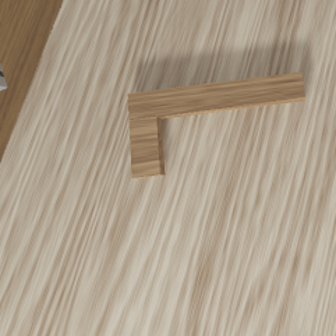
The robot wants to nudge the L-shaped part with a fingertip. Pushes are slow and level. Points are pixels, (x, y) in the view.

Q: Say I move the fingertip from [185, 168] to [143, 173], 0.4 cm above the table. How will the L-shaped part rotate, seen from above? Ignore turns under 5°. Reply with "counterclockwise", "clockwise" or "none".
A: clockwise
